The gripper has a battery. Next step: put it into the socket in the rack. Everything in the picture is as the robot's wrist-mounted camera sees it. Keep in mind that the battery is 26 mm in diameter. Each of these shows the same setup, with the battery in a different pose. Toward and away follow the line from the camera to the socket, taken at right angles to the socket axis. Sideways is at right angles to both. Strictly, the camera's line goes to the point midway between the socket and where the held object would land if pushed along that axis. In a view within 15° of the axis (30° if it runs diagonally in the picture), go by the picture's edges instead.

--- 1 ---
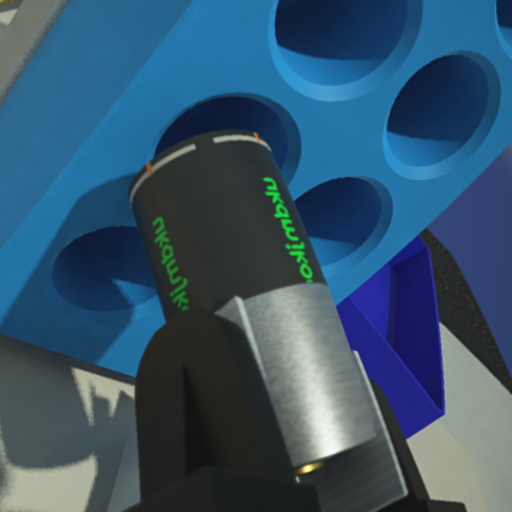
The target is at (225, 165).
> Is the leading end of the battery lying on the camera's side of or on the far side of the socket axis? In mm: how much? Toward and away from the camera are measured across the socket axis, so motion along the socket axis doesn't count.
Camera's side, 5.0 mm

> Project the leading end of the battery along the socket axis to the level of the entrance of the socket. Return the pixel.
(192, 156)

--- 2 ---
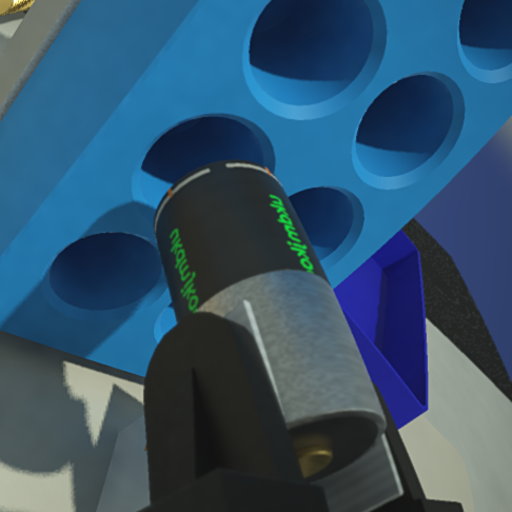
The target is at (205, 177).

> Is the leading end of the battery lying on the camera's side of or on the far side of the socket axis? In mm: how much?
0.0 mm

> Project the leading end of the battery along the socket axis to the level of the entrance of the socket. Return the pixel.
(205, 177)

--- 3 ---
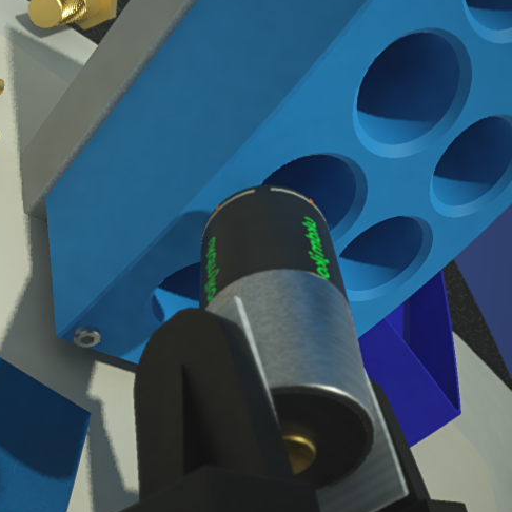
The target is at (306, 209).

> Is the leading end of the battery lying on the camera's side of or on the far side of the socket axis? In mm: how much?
Camera's side, 9.3 mm

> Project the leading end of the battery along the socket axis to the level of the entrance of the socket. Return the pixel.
(249, 206)

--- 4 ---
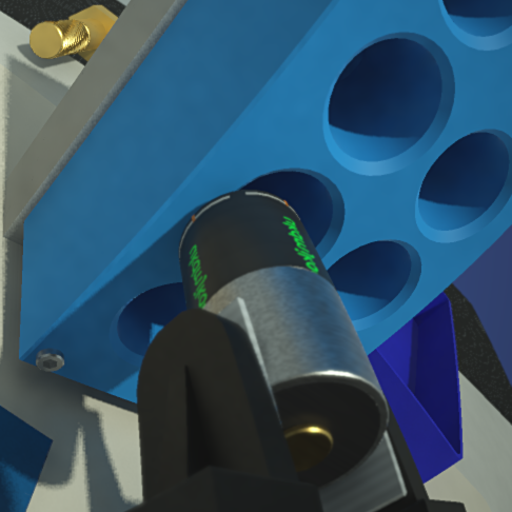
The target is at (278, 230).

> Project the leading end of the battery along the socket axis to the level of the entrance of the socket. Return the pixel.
(237, 235)

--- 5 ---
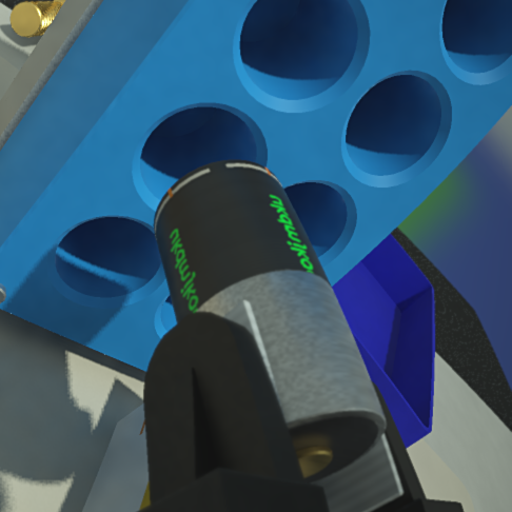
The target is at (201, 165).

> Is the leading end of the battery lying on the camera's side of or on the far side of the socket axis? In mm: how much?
Camera's side, 2.3 mm

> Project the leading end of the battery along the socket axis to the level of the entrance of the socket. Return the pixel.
(199, 156)

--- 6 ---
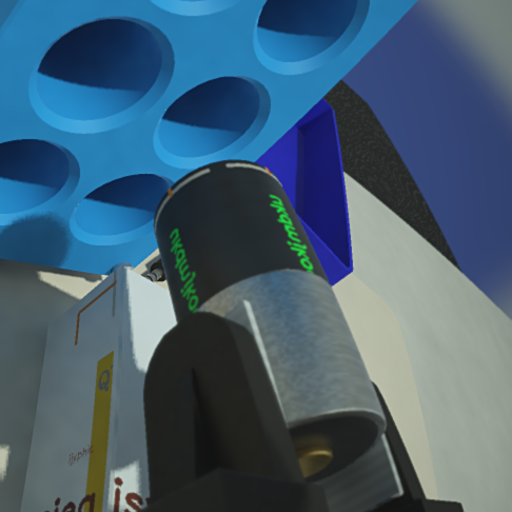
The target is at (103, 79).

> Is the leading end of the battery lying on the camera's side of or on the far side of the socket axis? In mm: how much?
Far side, 15.4 mm

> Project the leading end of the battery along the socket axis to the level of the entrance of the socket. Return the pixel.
(166, 105)

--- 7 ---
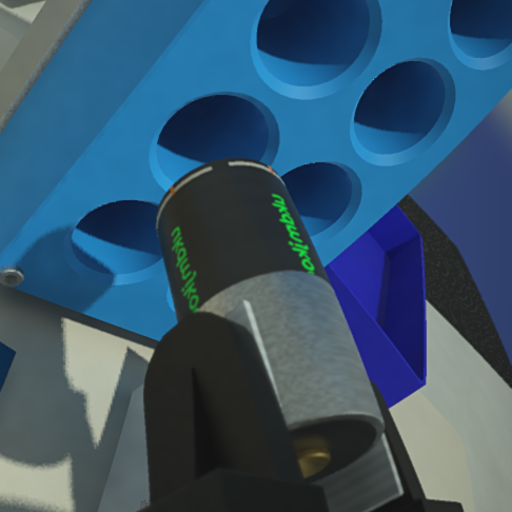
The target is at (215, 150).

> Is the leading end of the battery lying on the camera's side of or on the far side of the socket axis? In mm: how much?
Camera's side, 5.7 mm

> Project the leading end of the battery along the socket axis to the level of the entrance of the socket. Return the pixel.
(194, 137)
